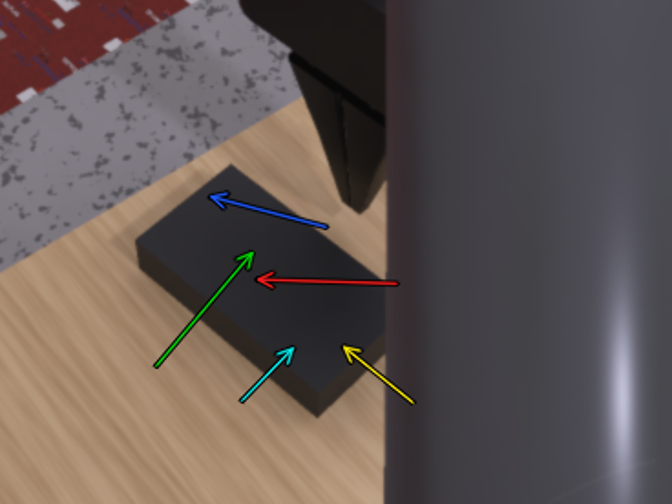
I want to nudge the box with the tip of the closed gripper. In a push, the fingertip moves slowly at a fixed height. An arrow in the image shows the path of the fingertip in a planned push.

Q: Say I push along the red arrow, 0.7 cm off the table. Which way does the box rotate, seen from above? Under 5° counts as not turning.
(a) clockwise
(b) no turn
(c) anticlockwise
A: b
